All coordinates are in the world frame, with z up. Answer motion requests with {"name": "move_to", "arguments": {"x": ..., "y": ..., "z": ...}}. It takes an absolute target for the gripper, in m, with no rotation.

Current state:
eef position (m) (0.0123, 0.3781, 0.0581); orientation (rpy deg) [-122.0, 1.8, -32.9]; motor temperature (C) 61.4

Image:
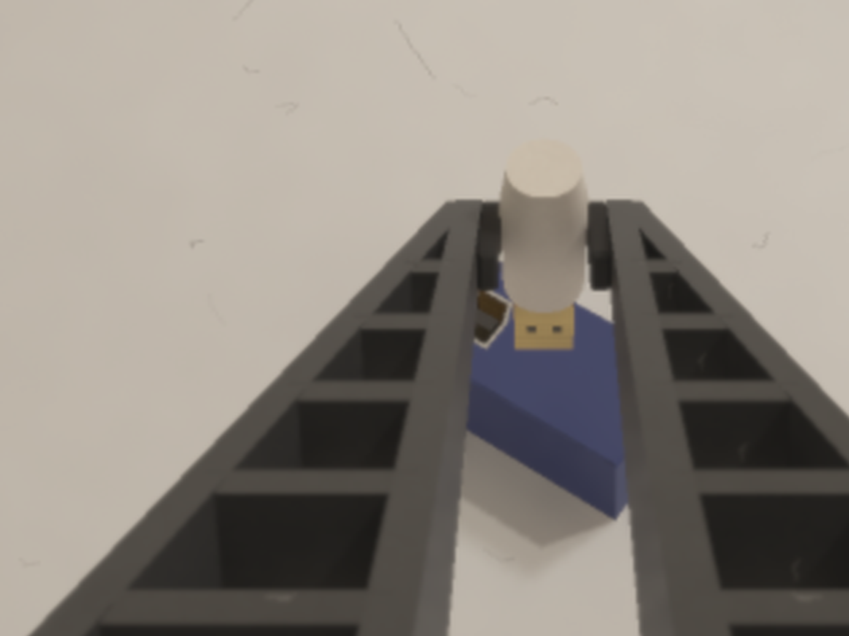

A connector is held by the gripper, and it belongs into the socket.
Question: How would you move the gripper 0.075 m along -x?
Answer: {"name": "move_to", "arguments": {"x": -0.0627, "y": 0.3781, "z": 0.0581}}
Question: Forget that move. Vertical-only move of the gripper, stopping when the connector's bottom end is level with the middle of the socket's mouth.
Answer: {"name": "move_to", "arguments": {"x": 0.0123, "y": 0.3781, "z": 0.0406}}
